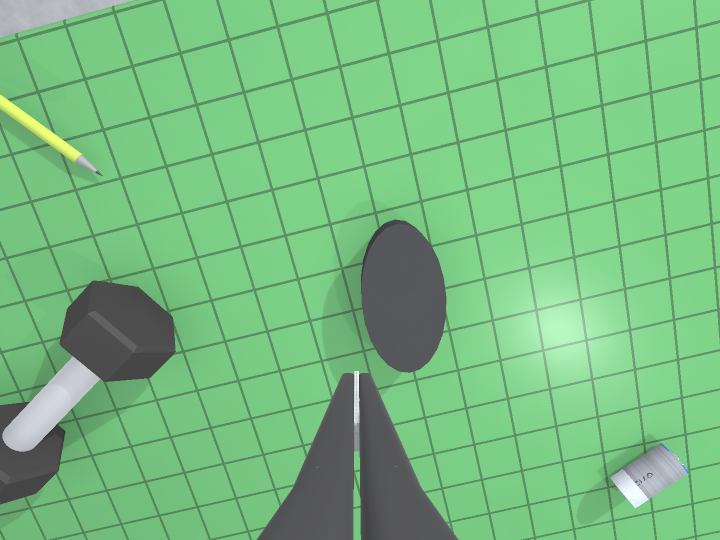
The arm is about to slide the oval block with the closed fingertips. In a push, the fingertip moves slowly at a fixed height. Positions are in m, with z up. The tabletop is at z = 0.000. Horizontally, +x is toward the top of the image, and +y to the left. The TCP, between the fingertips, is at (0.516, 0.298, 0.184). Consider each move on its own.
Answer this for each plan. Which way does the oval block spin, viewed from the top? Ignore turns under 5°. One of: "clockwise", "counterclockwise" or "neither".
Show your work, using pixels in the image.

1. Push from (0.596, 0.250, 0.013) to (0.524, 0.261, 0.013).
Center of mass: (402, 295)
Path: (425, 158) to (407, 262)
The line of the push goes through the center of mass.
That leaves almost no lever to turn it.
Answer: neither

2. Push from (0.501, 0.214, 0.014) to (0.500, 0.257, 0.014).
Center of mass: (402, 295)
Path: (472, 293) to (412, 295)
Looking along the push, its line passes 0.001 m right of the center of mass.
That leaves almost no lever to turn it.
Answer: neither

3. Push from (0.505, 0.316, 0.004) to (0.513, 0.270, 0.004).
Center of mass: (402, 295)
Path: (331, 285) to (393, 275)
Looking along the push, its line passes 0.014 m left of the center of mass.
Pushing on the left turns it clockwise.
Answer: clockwise

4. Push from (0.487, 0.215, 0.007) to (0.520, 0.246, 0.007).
Center of mass: (402, 295)
Path: (466, 308) to (427, 265)
Looking along the push, its line passes 0.028 m right of the center of mass.
Pushing on the right turns it counterclockwise.
Answer: counterclockwise

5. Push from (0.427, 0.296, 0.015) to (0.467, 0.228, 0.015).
Center of mass: (402, 295)
Path: (359, 387) to (451, 338)
Looking along the push, its line passes 0.046 m right of the center of mass.
Pushing on the right turns it counterclockwise.
Answer: counterclockwise
